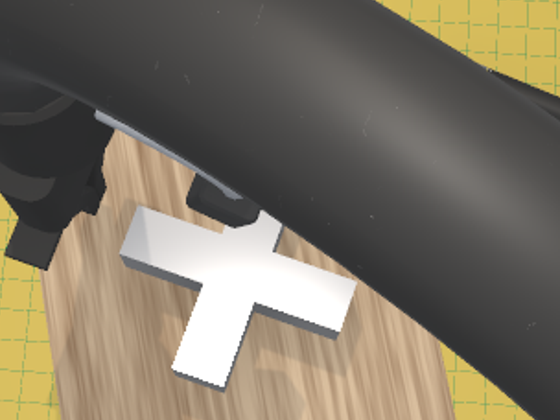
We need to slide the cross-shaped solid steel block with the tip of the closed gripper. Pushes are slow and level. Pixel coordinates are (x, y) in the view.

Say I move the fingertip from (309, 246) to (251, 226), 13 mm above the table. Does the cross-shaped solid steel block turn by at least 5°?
Yes.
